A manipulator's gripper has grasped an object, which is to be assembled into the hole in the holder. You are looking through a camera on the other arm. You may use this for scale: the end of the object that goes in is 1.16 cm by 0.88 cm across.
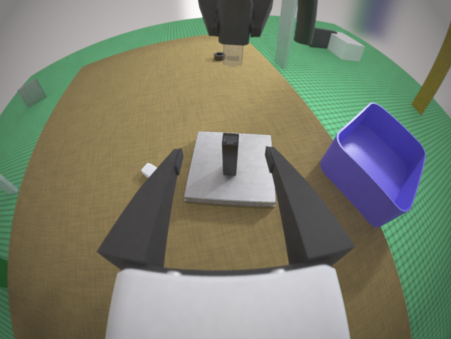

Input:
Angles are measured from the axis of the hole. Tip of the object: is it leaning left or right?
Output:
Left.
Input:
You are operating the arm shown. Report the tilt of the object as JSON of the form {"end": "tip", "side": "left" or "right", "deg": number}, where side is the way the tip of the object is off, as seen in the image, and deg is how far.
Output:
{"end": "tip", "side": "left", "deg": 2}
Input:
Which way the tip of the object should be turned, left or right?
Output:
It should be turned to the right.
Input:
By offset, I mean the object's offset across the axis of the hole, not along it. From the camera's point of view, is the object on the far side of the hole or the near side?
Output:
The near side
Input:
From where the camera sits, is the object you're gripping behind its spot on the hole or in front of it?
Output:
In front
